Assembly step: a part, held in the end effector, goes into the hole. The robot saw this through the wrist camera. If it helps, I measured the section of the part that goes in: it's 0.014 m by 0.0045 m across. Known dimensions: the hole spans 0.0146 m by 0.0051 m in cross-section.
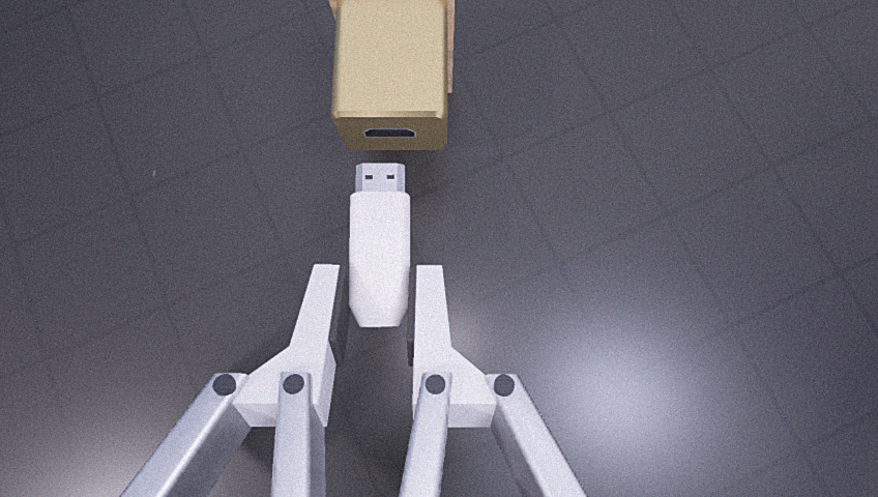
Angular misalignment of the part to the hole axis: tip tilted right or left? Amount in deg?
1.3 deg left
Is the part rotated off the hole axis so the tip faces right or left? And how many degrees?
1.3 deg left
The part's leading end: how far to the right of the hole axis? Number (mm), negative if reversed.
-2.4
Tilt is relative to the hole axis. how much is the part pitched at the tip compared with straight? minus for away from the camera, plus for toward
+2.2°
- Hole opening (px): (389, 132)
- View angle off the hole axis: 64.9 deg
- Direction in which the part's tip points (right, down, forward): [-0.01, -0.99, 0.17]
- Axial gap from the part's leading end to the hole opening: 10.1 mm
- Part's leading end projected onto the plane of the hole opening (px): (381, 132)
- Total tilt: 2.6 deg
